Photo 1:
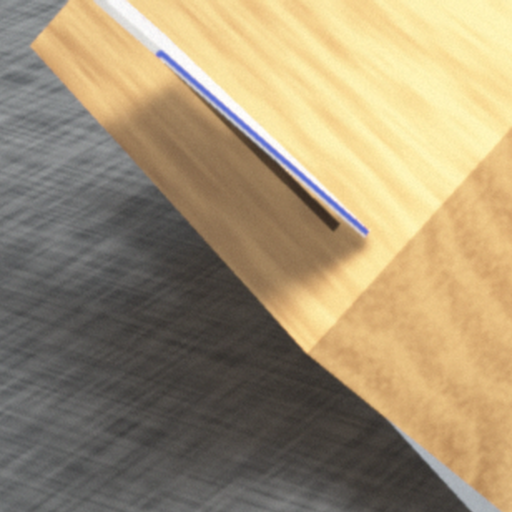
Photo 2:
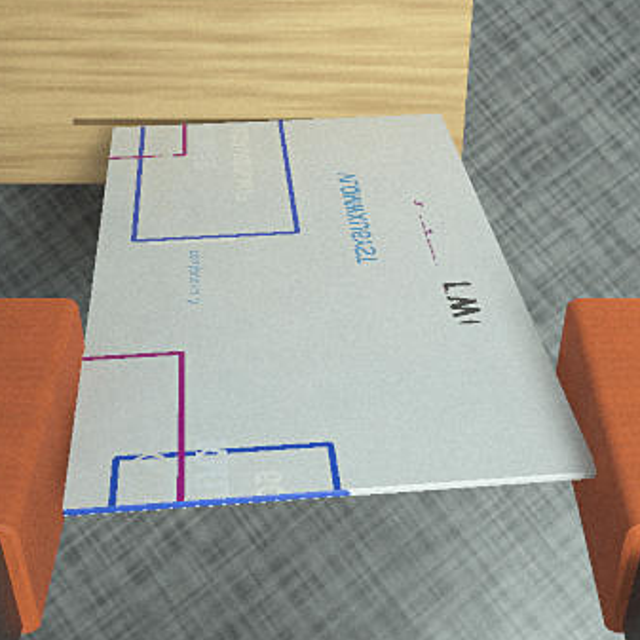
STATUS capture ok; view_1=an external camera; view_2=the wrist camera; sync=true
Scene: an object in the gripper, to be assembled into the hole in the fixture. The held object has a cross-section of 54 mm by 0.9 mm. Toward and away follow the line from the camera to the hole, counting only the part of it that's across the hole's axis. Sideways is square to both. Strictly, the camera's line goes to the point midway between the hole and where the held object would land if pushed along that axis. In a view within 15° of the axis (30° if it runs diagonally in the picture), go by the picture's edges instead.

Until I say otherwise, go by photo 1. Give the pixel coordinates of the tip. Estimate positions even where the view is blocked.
x=258, y=130
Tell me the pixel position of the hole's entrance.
x=245, y=137
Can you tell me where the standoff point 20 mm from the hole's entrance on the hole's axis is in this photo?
x=132, y=39
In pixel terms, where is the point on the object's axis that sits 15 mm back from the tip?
x=177, y=59
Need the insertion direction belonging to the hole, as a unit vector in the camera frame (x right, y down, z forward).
[0.65, 0.50, 0.57]
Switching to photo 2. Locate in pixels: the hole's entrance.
x=233, y=122
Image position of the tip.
x=279, y=122
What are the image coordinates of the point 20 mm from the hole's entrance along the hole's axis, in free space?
x=225, y=179
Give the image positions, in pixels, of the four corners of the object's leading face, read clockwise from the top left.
x=122, y=126, x=432, y=113, x=431, y=118, x=122, y=131
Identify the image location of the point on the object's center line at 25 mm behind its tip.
x=290, y=196
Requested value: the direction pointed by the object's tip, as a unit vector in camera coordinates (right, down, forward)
[-0.10, -0.51, 0.85]
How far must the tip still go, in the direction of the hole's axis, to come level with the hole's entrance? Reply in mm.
4.1 mm
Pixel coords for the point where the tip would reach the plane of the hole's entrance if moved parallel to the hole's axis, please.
x=279, y=111
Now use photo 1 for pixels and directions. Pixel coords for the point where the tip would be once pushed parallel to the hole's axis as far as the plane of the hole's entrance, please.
x=281, y=150
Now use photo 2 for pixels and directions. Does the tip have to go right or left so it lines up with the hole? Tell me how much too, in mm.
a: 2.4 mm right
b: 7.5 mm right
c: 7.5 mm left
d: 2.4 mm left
c
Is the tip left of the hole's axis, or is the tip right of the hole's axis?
Right
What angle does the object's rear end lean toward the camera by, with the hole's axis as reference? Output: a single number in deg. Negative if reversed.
+1
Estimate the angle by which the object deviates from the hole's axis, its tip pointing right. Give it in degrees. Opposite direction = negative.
-6
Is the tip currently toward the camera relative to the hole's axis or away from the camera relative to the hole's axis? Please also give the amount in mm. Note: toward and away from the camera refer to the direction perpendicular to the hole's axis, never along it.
2.9 mm toward
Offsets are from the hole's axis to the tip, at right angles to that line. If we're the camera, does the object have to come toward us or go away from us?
away from us
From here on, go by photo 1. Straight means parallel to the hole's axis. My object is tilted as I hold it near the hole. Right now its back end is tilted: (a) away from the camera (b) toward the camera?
b
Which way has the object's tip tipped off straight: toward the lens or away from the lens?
Away from the lens, by 6°.
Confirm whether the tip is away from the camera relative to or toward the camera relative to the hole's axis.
Toward
